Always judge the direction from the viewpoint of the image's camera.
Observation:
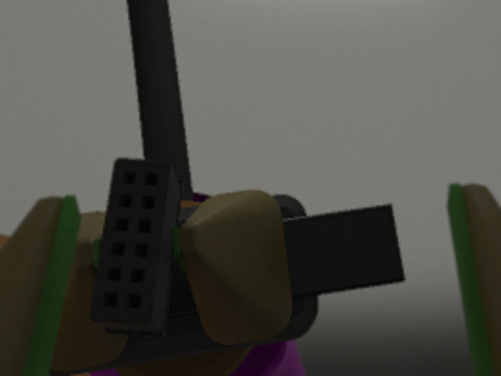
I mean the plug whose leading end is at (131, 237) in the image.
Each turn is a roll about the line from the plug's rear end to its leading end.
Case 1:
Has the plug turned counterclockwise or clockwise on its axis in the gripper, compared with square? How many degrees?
11° clockwise
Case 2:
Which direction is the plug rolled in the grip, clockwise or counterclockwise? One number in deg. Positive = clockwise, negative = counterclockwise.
11
